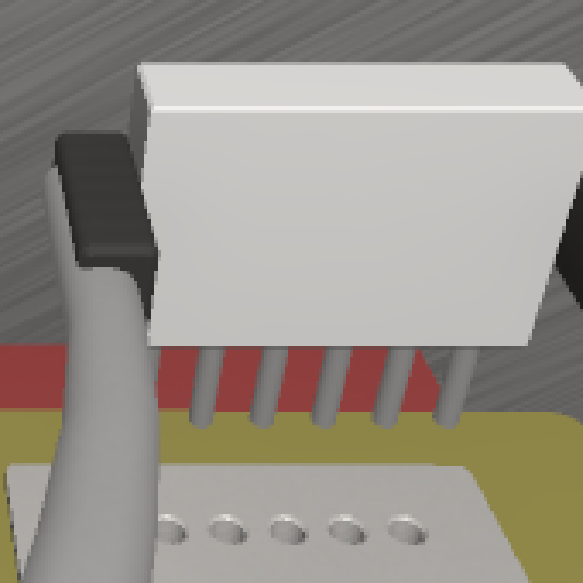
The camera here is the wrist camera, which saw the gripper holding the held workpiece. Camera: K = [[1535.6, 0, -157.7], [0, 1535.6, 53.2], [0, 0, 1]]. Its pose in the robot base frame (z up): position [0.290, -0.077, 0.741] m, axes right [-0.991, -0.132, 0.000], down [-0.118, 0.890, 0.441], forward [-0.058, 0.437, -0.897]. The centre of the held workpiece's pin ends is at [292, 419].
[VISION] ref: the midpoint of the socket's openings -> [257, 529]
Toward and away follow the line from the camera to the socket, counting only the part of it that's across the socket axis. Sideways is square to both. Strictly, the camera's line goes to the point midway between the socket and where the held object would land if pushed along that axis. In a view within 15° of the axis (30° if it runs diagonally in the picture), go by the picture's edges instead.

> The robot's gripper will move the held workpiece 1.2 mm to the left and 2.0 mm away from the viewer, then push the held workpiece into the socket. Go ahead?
Not yet. That move goes the wrong way. Swing the held workpiece's tail end 5.5 degrees away from the viewer, pivoting on its leading end. Move the held workpiece 1.2 mm to the left and 2.0 mm toward the viewer. Then slide it straight in.
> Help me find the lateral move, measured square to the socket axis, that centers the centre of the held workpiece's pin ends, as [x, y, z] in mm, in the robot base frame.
[1.8, 0.2, 1.5]
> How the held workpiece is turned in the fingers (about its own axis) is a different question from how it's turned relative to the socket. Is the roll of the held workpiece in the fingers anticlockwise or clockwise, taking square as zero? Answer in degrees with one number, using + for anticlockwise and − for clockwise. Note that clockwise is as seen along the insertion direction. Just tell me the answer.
0.0
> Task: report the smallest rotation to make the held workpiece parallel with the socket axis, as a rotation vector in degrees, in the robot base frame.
[6, 1, 0]
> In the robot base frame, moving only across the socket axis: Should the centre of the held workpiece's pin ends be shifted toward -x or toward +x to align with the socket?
+x
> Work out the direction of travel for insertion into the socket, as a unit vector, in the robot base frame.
[-0.13, 0.99, 0.00]
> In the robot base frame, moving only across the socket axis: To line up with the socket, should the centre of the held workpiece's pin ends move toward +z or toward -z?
+z
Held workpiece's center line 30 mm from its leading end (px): [356, 120]
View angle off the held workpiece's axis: 46.8 degrees
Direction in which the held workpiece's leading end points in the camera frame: [0.00, 0.85, 0.53]
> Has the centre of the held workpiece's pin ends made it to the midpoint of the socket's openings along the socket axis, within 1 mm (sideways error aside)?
No
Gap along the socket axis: 10.6 mm
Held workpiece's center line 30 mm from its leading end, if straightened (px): [346, 99]
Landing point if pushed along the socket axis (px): [275, 517]
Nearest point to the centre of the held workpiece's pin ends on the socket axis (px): [274, 431]
